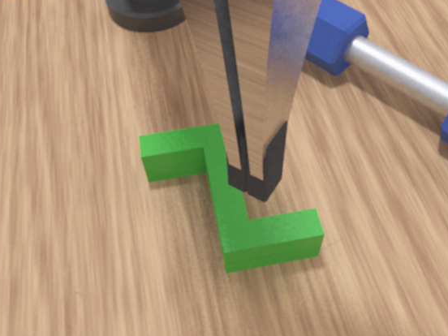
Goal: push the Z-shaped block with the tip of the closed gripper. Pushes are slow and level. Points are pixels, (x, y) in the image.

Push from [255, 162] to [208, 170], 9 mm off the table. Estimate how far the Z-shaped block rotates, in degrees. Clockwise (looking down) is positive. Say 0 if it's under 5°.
-23
